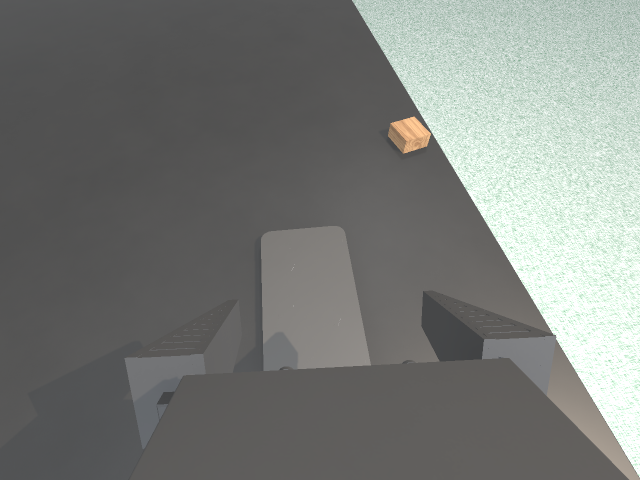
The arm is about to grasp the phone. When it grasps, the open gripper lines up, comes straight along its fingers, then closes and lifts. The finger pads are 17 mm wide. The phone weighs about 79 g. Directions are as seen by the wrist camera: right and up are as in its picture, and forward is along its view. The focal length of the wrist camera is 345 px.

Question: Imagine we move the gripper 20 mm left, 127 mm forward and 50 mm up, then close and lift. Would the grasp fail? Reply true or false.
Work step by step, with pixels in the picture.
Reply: Open fingertips: (251, 220) and (351, 217)
Their height above the table: 30 mm
Way in: clear.
Between the pads: nothing. They close 18 mm to the side of it.
Answer: true

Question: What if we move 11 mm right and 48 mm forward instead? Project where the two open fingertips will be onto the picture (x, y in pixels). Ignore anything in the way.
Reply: (278, 298) and (415, 292)

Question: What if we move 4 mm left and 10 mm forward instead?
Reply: (237, 312) and (408, 304)
